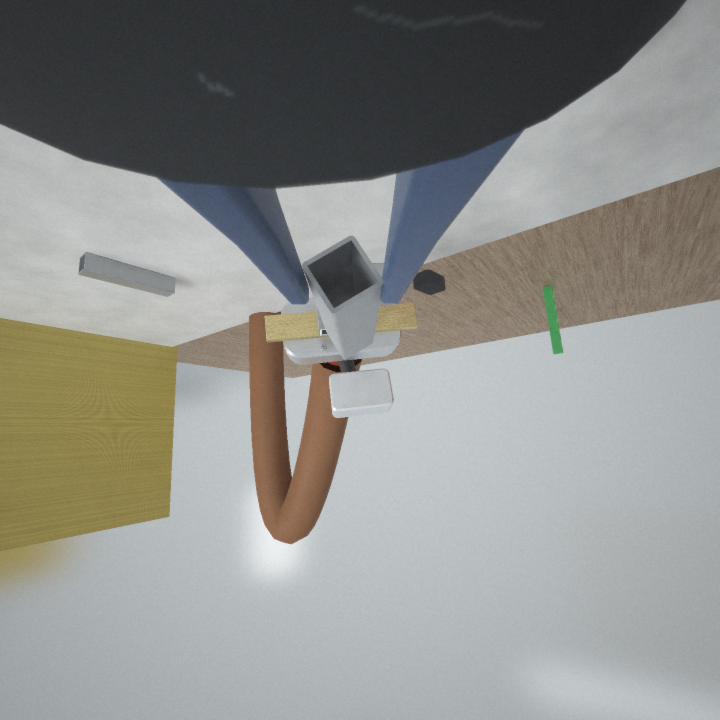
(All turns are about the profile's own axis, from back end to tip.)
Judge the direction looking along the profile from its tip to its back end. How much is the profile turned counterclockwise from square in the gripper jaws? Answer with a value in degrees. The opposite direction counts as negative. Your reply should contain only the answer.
-31
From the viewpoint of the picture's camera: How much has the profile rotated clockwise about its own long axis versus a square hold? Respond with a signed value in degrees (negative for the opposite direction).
-31
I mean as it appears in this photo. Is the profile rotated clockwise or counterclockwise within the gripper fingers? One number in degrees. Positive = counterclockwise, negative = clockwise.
31
